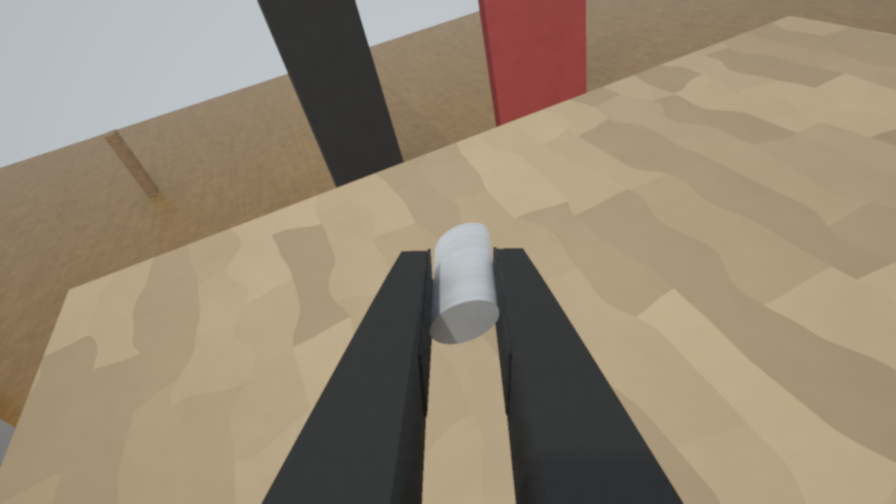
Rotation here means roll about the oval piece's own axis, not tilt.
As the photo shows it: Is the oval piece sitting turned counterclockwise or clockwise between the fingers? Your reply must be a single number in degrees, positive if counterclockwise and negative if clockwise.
30
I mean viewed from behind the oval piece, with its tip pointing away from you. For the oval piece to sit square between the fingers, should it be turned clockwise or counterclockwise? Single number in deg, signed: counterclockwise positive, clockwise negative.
-30
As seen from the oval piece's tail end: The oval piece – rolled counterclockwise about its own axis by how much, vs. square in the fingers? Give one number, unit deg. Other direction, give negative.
30
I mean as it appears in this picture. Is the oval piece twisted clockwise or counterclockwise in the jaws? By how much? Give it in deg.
counterclockwise, 30°
